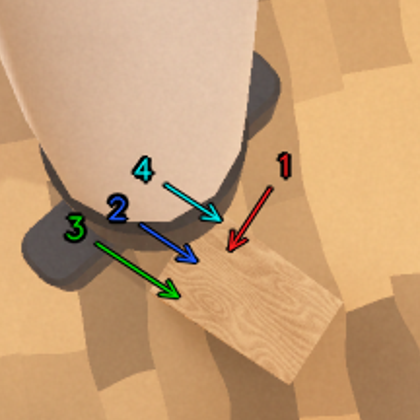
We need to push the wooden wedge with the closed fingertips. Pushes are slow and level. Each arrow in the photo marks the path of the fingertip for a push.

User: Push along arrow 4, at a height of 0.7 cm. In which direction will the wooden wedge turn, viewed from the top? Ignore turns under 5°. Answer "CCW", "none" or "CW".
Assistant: CW
